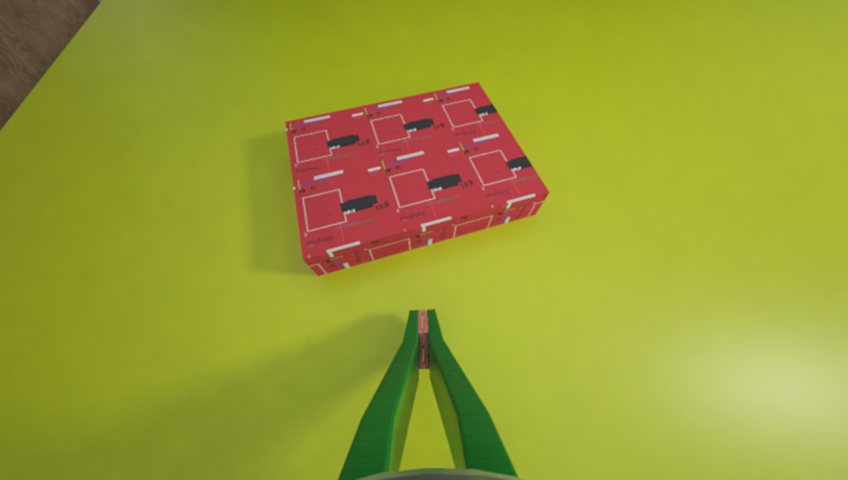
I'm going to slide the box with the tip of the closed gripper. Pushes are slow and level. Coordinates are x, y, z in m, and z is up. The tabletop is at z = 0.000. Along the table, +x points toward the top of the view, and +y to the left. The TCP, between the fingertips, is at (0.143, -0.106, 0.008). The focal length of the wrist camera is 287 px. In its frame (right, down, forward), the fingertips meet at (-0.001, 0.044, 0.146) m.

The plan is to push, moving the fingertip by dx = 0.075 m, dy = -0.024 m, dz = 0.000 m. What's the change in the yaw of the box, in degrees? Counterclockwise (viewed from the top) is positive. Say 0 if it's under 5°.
16

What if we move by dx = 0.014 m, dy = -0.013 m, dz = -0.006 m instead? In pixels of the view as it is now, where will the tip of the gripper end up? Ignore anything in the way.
(446, 302)
